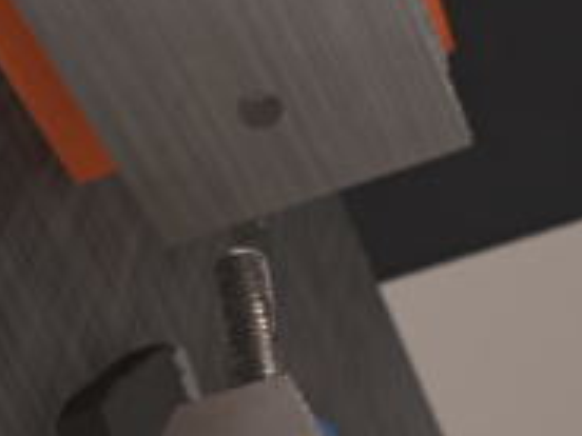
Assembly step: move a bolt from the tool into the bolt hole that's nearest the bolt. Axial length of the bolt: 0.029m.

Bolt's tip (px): [240, 263]
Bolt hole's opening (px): [259, 110]
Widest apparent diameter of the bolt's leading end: 52 px
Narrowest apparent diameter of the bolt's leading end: 31 px
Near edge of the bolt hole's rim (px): [257, 91]
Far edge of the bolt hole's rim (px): [260, 128]
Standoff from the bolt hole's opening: 32.7 mm
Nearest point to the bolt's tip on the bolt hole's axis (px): [276, 284]
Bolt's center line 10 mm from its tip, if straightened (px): [245, 329]
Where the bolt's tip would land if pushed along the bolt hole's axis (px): [229, 91]

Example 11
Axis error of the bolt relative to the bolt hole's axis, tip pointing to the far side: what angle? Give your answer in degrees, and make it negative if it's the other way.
-10

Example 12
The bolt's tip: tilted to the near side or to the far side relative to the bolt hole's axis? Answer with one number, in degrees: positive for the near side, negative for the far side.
10

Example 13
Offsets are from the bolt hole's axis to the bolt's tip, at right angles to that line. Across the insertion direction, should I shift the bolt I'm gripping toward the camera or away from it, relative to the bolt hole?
I should shift it away from the camera.

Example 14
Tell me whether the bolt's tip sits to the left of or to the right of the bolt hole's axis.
Left

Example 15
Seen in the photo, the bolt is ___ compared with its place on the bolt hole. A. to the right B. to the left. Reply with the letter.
B

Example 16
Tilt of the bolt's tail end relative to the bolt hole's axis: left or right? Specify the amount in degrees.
Right, 2°
